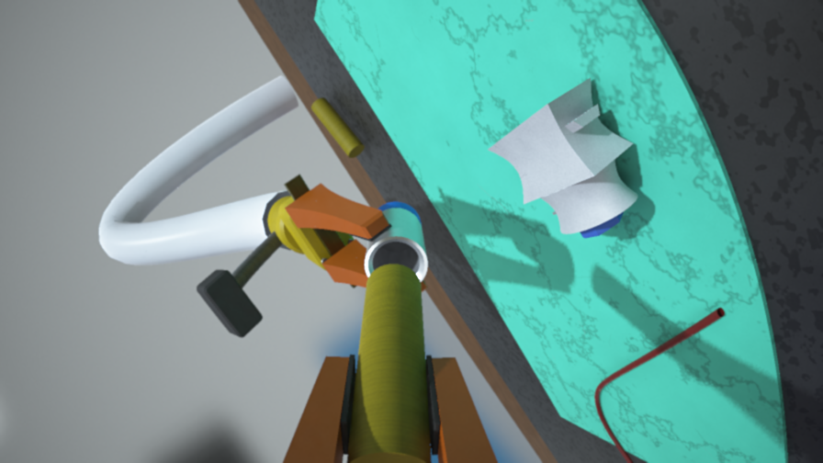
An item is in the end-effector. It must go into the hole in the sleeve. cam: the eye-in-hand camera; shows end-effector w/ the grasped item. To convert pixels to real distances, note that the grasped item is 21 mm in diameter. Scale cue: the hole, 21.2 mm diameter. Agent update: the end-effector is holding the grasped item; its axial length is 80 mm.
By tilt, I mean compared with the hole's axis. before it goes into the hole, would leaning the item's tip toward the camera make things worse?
yes
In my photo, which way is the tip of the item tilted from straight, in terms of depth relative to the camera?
Toward the camera
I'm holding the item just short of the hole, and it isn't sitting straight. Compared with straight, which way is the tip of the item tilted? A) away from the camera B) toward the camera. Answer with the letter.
B
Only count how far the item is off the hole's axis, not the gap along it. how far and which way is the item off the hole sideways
1.1 mm left
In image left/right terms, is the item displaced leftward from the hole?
Yes
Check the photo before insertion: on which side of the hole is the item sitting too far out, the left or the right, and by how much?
The left, 1.1 mm
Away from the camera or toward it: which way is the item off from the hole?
toward
